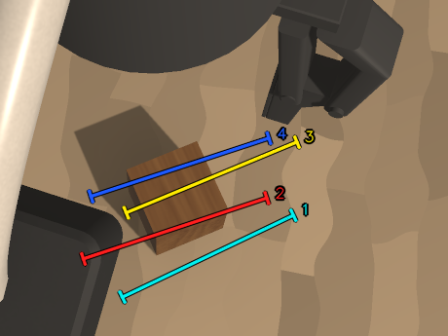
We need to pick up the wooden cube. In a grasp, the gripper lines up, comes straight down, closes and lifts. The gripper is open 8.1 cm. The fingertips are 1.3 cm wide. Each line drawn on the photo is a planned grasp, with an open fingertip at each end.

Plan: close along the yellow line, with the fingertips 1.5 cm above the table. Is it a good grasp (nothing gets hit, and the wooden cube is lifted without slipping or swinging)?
Yes
